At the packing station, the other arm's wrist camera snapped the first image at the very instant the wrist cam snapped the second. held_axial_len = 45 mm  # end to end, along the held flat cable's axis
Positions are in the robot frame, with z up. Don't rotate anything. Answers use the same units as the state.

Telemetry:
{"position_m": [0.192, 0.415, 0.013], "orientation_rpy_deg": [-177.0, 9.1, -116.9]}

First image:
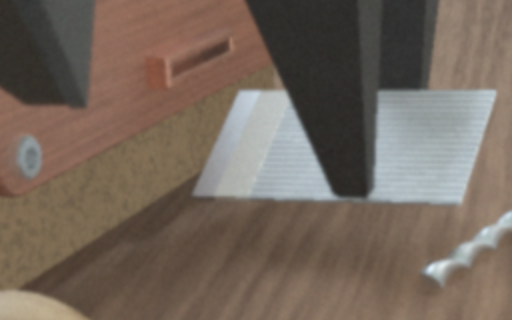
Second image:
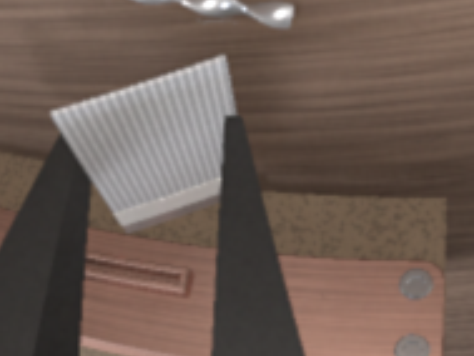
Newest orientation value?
[-177.0, 9.1, -116.9]

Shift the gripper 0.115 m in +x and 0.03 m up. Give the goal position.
[0.307, 0.415, 0.043]
